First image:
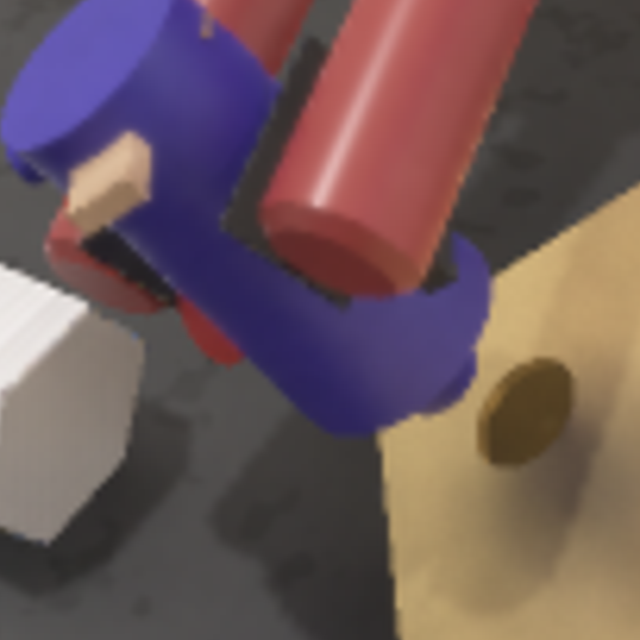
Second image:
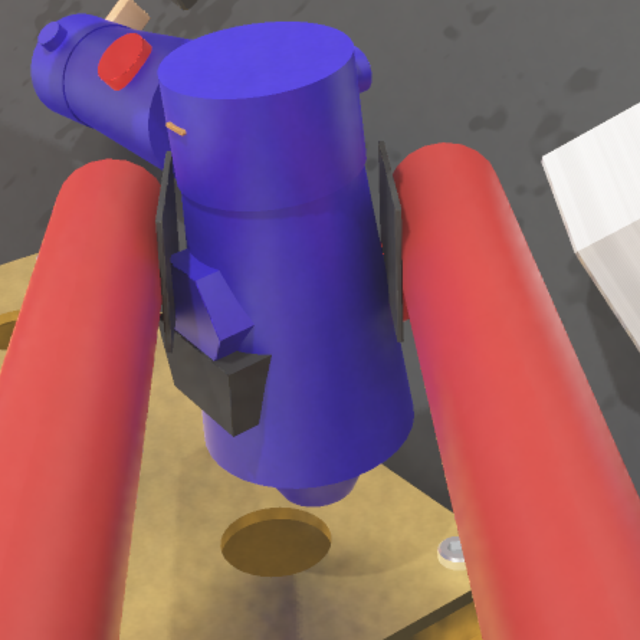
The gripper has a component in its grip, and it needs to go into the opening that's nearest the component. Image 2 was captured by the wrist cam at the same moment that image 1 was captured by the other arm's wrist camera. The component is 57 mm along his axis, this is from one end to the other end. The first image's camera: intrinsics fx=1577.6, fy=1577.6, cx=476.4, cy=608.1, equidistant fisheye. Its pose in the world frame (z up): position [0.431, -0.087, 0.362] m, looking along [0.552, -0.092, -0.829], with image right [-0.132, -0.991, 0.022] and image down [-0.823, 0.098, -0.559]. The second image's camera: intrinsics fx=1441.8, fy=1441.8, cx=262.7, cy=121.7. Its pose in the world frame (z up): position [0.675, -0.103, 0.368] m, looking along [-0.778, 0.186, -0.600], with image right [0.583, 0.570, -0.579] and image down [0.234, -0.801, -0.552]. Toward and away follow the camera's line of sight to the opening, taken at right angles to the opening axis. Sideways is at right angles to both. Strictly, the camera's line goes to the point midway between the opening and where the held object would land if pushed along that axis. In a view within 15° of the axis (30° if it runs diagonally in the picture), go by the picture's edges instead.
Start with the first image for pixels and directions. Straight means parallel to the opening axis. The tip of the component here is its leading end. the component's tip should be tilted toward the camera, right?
yes

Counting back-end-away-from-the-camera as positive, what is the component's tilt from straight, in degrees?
-2 degrees

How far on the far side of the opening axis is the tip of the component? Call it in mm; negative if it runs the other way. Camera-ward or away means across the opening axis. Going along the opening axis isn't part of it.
+5

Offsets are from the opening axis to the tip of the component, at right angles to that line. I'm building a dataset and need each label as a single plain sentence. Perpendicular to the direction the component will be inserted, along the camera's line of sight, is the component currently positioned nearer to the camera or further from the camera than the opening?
It is positioned further from the camera.

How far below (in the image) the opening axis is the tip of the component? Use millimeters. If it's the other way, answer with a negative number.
+3

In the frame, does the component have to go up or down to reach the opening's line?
It has to go up in the frame.

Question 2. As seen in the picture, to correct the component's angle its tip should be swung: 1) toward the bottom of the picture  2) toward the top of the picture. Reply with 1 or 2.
2

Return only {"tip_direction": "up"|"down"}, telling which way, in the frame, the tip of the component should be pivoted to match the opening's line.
{"tip_direction": "up"}

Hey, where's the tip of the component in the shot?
(441, 379)

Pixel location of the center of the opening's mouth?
(524, 412)

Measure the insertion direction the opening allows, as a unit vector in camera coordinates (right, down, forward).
[0.62, 0.38, 0.68]

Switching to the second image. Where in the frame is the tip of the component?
(317, 481)

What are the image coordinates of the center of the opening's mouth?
(275, 540)

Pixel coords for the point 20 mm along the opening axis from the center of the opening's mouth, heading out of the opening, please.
(265, 404)

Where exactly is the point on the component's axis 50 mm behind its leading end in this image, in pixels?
(264, 120)

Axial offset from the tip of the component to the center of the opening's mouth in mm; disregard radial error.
8 mm

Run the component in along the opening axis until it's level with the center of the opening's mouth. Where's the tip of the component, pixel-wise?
(321, 536)

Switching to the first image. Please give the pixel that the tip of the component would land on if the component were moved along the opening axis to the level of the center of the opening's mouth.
(487, 412)
